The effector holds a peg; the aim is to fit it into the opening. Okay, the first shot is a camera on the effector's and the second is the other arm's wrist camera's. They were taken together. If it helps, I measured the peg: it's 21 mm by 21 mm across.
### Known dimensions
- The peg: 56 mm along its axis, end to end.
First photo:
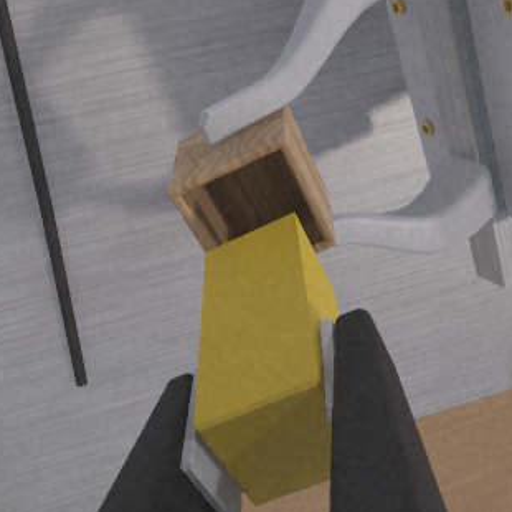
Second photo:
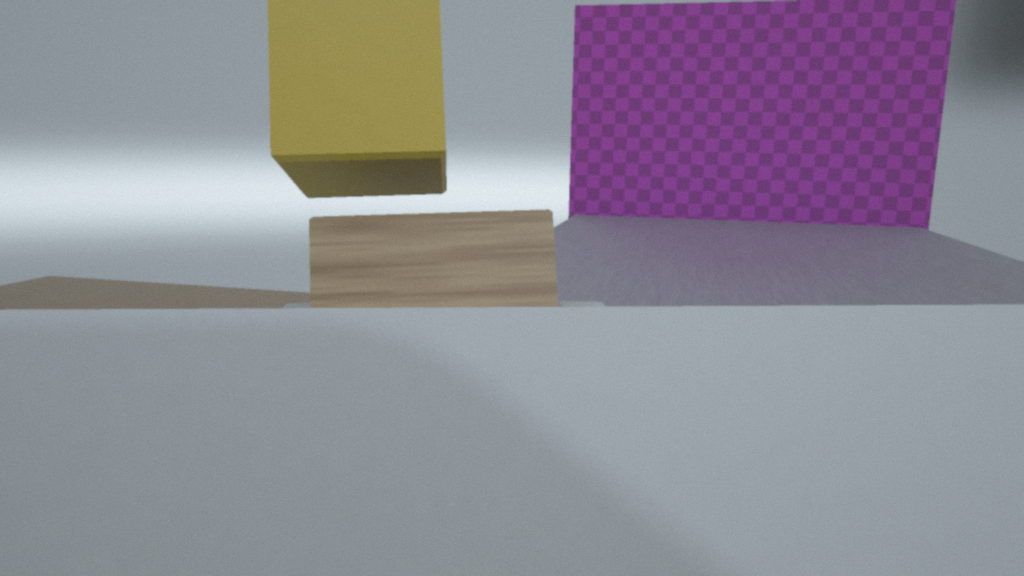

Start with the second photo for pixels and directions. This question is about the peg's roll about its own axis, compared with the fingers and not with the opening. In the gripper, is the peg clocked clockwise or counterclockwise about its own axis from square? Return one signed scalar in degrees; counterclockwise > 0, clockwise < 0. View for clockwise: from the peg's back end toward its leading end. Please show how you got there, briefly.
Across its leading end, its midline runs from (294, 182) to (441, 177)
Square in the fingers, that would run from (294, 182) to (441, 177)
So it's rolled about 0°
So: 0
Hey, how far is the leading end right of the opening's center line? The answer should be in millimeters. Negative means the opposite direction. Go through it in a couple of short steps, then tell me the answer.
Leading end at (368, 179), opening at (434, 236)
Gap along the axis ≈ 8.1 mm
Pushed straight in, it lands at (370, 238)
Its miss has a component of 64.7 px left
Scale that way ≈ 7.56 px/mm
Offset = 64.7 / 7.56 = 8.6 mm
So: -8.6
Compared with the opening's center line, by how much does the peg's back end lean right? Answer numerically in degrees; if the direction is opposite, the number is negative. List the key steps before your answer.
Leading end at (368, 179)
20 mm back along its center line: (364, 37)
If it were straight, that would be at (364, 39)
The difference has a component of 0.6 px left
At about 7.39 px/mm, that's 0.6 / 7.39 = 0.1 mm
Its back end leans asin(0.1 / 20) = 0° that way
So: 0
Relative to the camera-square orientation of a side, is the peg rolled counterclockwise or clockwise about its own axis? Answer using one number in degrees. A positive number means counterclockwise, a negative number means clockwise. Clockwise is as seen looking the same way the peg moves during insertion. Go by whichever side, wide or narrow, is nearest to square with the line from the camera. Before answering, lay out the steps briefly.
Across its leading end, its midline runs from (294, 182) to (441, 177)
Square to the camera, that would run from (293, 180) to (441, 179)
So it's rolled about 6° clockwise
So: -6
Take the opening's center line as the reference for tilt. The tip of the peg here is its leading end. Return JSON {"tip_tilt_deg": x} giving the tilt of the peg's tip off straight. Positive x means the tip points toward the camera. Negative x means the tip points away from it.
{"tip_tilt_deg": -2}
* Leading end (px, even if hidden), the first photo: (270, 269)
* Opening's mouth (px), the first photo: (254, 220)
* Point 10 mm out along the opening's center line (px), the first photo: (254, 242)
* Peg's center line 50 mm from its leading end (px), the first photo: (282, 425)
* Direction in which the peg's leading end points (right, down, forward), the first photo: [-0.05, -0.62, 0.79]
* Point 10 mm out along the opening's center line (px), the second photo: (432, 164)
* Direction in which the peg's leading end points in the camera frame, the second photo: [0.05, 0.99, -0.10]
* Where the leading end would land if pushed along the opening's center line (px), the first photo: (270, 251)
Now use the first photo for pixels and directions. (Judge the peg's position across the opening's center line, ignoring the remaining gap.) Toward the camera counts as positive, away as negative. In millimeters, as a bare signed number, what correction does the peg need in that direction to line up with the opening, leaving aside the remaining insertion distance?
7.8
